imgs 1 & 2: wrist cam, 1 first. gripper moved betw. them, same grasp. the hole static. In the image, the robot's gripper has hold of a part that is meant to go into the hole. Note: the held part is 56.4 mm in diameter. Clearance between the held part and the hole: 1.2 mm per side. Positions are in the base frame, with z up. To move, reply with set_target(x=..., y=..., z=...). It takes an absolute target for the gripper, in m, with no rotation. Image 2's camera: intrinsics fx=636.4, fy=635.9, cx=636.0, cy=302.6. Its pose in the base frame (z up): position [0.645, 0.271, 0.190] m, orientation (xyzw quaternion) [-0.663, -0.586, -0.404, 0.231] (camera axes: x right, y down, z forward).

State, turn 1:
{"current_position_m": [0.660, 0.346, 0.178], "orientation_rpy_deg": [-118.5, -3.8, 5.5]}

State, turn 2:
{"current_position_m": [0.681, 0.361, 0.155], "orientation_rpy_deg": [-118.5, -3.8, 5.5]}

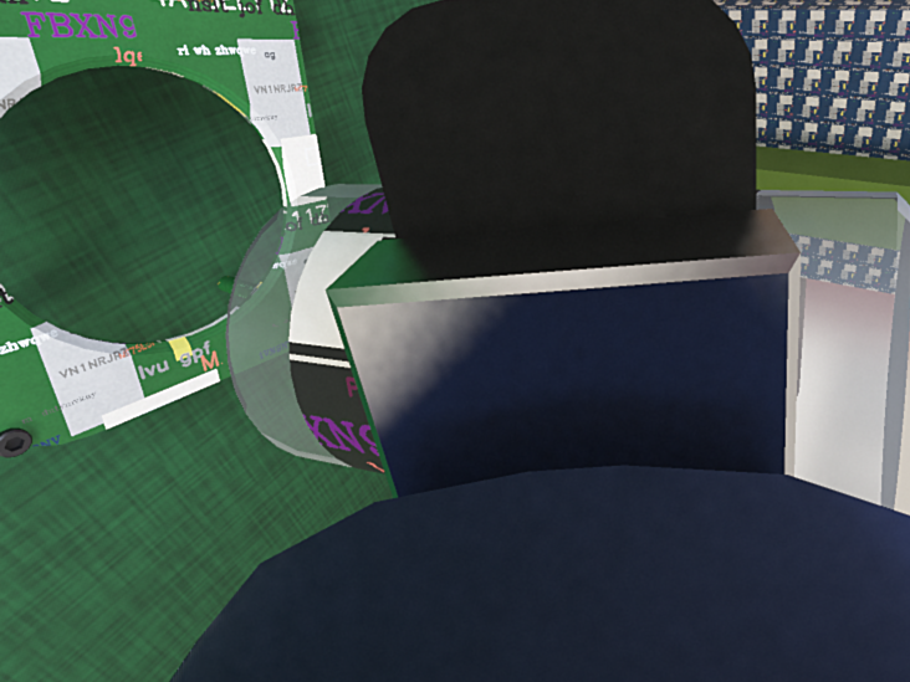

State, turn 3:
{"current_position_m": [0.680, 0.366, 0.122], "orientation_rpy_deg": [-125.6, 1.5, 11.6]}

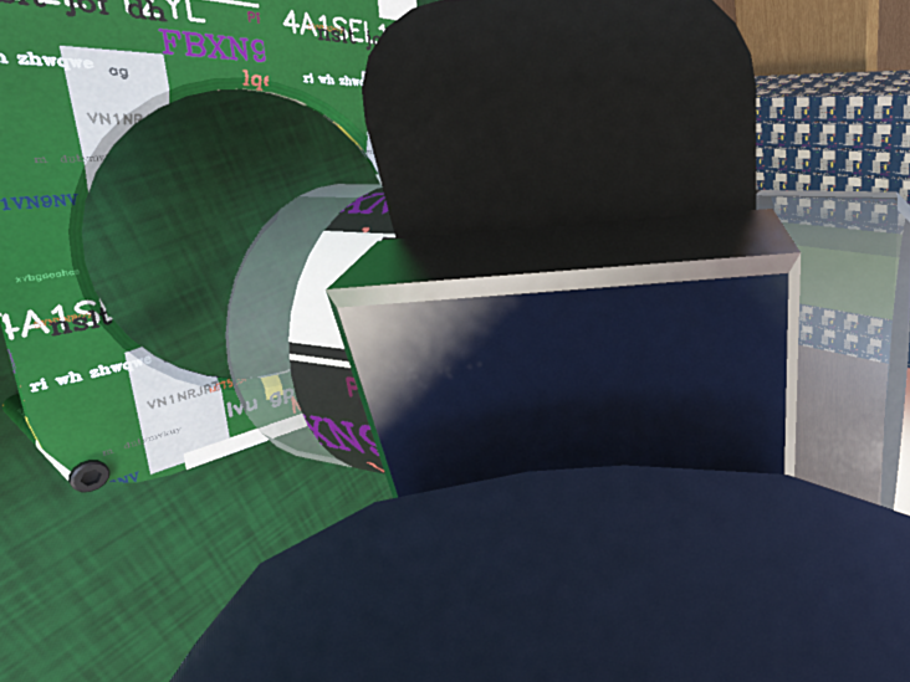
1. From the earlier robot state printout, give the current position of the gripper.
[0.680, 0.366, 0.122]

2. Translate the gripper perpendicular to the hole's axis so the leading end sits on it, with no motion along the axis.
set_target(x=0.663, y=0.359, z=0.122)

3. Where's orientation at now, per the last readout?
[-125.6, 1.5, 11.6]
